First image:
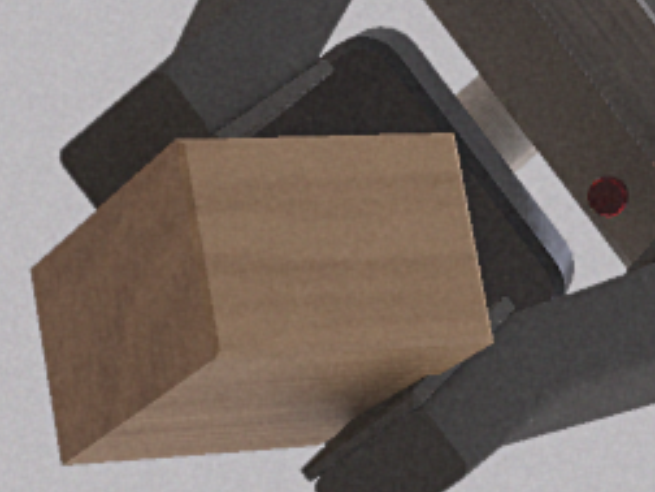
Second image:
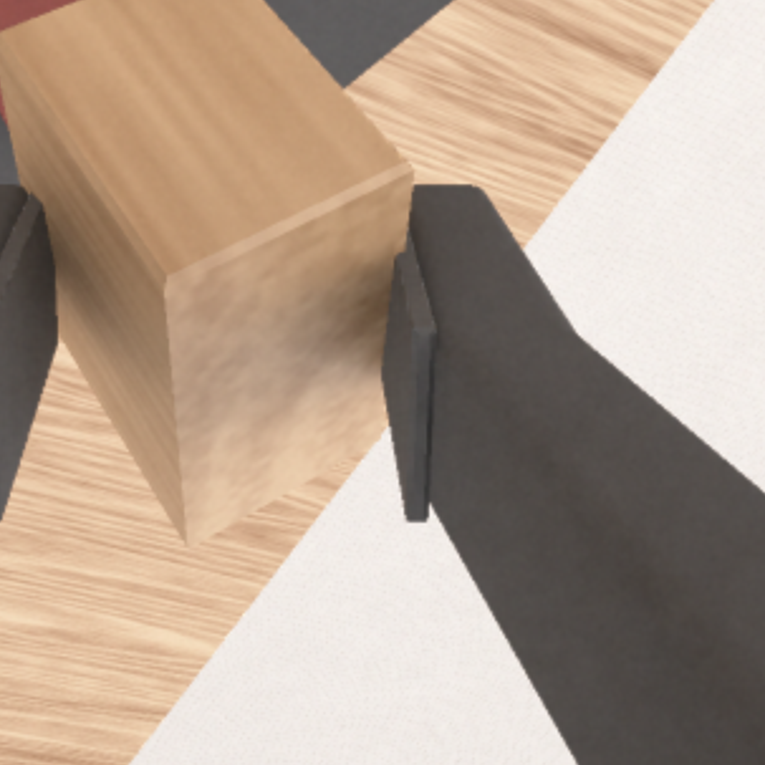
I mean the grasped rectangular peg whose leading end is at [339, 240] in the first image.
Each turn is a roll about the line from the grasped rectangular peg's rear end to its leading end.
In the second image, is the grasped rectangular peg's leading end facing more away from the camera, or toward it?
away
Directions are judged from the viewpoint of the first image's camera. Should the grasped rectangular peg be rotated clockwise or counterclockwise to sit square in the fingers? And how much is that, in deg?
counterclockwise, 31 degrees
